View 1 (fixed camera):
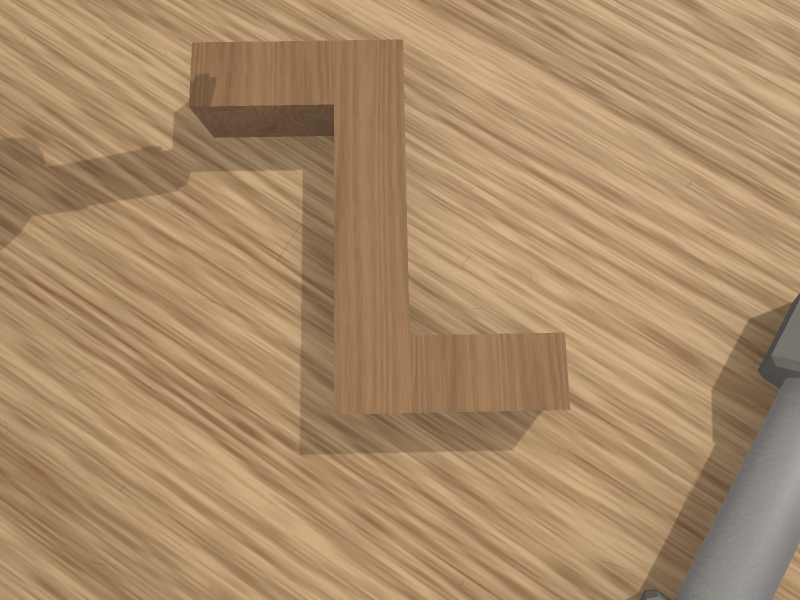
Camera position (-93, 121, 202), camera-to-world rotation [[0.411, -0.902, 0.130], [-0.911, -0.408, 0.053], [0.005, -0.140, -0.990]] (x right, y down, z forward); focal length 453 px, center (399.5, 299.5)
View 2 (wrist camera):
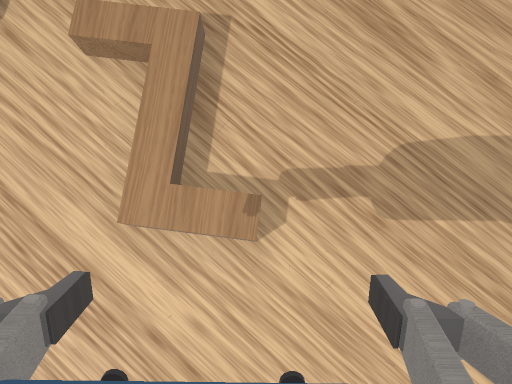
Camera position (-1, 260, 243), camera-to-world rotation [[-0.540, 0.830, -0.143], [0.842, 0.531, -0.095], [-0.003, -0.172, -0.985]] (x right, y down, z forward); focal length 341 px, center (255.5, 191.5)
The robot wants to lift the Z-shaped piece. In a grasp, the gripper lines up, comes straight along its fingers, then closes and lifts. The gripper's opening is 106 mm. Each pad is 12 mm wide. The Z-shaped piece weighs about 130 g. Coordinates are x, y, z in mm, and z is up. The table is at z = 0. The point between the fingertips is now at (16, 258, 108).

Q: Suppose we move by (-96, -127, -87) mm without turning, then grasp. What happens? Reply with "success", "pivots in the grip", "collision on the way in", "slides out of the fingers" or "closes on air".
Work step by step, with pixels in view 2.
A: Open fingertips: (91, 56) and (240, 57)
Their height above the table: 21 mm
Way in: clear.
The fingers overlap it by 8 mm from their tips.
Width at the pads: 30 mm
Once gripped, the pads press on it head-on.
Weight: about 130 g
Center of mass: (165, 118)
The pads can hold that.
Answer: success
